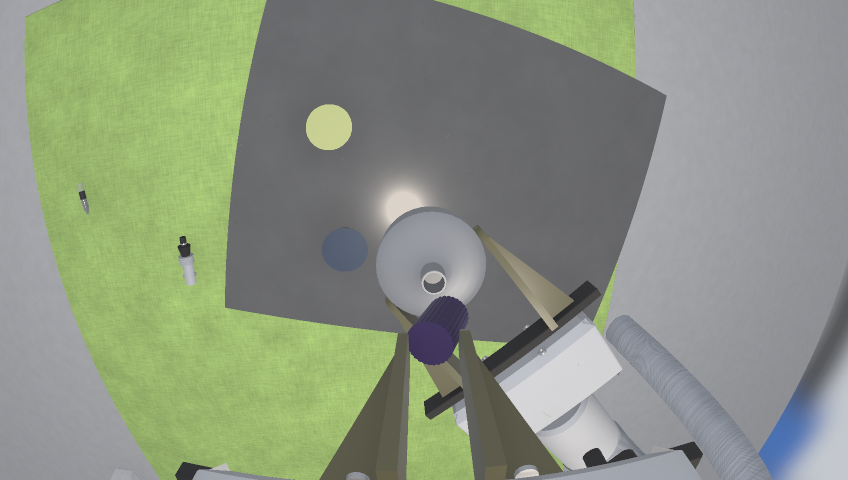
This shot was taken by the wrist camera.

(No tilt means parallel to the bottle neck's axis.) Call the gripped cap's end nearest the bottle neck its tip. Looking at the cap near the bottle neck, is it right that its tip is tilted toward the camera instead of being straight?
No
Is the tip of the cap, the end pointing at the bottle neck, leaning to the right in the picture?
Yes
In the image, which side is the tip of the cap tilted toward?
Right
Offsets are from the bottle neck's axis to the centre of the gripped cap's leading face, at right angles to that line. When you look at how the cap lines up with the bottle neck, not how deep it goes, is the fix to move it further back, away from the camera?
No
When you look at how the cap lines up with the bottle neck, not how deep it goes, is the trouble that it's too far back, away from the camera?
Yes
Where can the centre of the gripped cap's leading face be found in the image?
(448, 315)
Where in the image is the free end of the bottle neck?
(434, 283)
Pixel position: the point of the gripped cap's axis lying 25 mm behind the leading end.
(431, 341)
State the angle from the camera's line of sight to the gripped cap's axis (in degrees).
27 deg
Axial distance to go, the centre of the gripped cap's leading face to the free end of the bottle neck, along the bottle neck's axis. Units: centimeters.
1.43 cm
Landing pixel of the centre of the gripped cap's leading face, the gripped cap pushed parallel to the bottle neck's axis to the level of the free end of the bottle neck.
(445, 303)
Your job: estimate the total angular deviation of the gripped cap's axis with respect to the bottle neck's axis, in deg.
19 deg
